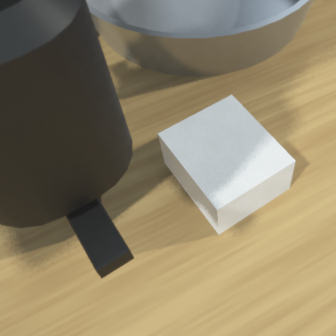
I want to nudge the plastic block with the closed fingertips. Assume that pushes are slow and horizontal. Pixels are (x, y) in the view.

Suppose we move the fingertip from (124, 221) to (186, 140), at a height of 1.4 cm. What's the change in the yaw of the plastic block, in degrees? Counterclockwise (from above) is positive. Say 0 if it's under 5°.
-23
